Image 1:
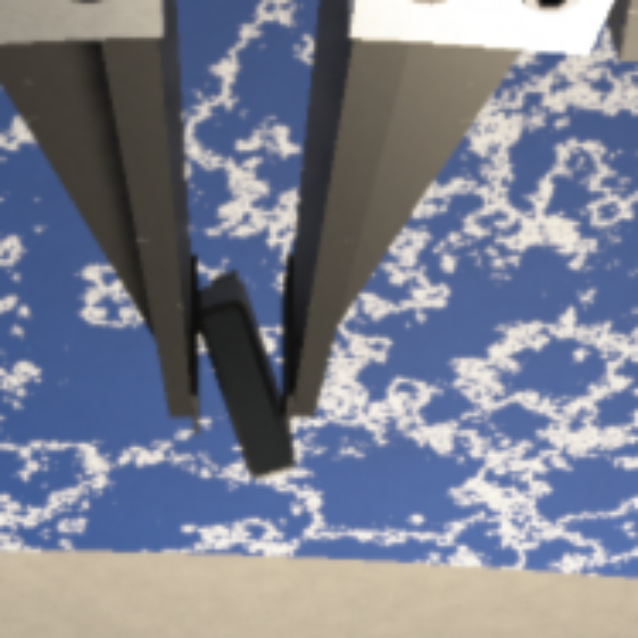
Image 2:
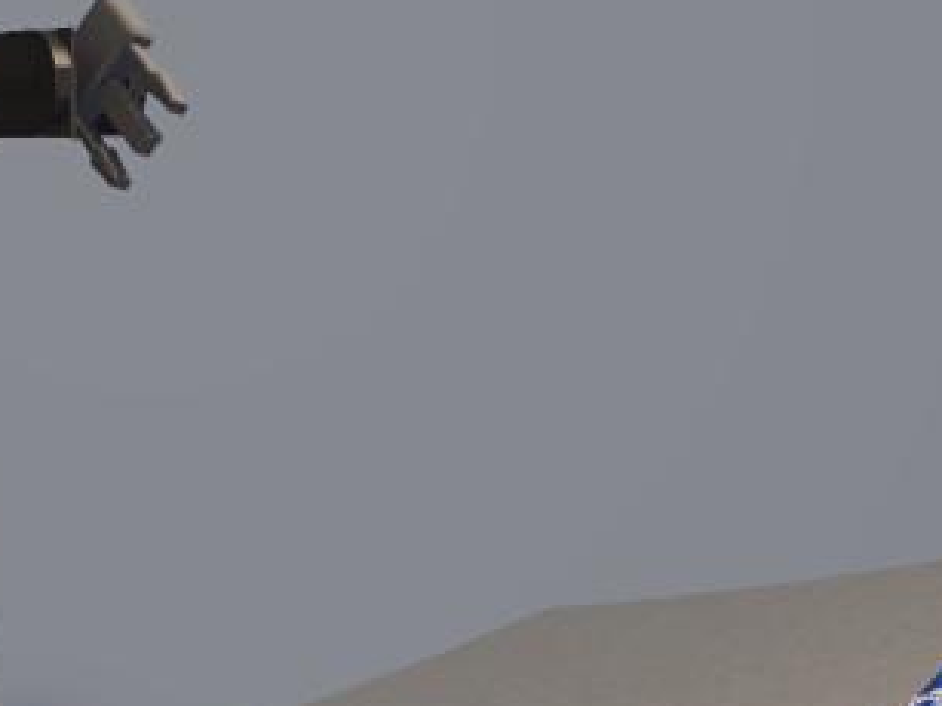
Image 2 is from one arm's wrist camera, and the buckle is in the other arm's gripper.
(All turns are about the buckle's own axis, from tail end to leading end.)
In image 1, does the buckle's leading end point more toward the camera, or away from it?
Away
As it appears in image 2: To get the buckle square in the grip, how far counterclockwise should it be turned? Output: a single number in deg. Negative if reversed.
18
